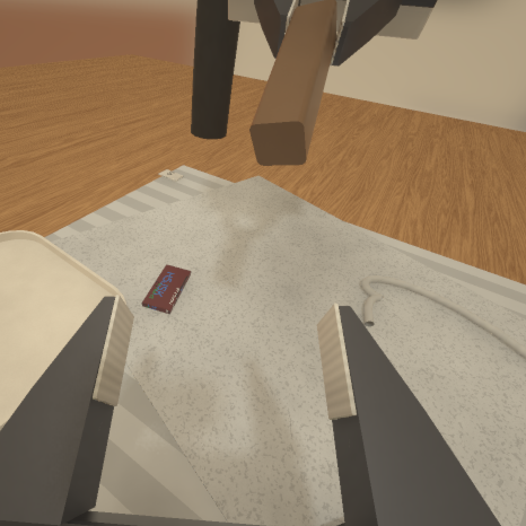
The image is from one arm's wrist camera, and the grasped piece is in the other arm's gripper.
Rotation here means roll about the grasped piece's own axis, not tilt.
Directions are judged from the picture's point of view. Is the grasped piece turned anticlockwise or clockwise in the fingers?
Anticlockwise

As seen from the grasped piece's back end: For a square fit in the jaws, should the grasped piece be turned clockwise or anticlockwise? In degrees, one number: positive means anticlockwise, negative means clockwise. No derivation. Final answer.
16.0

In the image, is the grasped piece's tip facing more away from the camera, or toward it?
Toward
